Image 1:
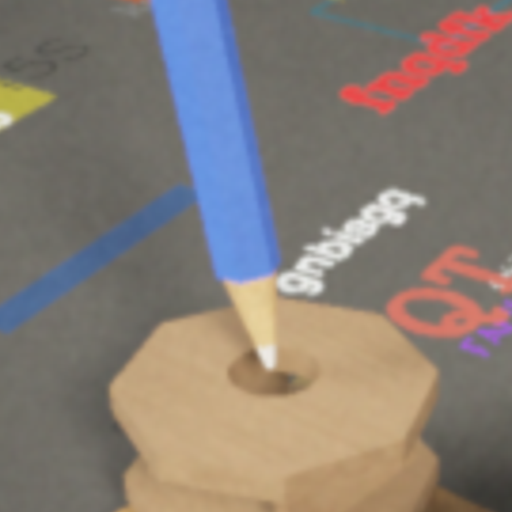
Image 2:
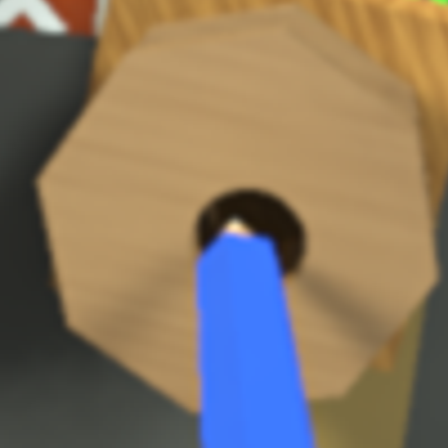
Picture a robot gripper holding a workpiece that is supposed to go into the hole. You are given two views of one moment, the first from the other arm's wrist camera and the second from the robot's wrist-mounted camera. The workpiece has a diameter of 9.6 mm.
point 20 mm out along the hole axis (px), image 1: (265, 257)
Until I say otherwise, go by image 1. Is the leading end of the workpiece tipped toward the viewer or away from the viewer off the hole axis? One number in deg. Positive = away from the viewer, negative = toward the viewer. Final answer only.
-4
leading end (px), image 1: (270, 367)
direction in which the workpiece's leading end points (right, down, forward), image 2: [0.00, -0.24, 0.97]
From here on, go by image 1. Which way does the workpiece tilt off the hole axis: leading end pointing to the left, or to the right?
right
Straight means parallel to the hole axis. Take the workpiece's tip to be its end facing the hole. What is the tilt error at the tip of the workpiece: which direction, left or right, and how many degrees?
Right, 7°
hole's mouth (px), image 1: (274, 371)
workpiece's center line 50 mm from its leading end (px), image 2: (253, 394)
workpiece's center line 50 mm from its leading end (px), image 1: (198, 38)
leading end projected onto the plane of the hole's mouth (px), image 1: (272, 383)
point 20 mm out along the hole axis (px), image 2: (230, 300)
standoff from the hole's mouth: 3.0 mm
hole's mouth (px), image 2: (248, 244)
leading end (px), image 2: (234, 226)
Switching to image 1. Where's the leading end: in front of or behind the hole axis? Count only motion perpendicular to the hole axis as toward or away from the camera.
in front
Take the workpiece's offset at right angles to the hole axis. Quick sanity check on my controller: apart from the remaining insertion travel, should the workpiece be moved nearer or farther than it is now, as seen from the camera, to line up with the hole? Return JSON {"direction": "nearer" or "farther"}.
{"direction": "farther"}
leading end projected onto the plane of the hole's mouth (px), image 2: (236, 219)
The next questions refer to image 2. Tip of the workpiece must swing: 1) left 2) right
2
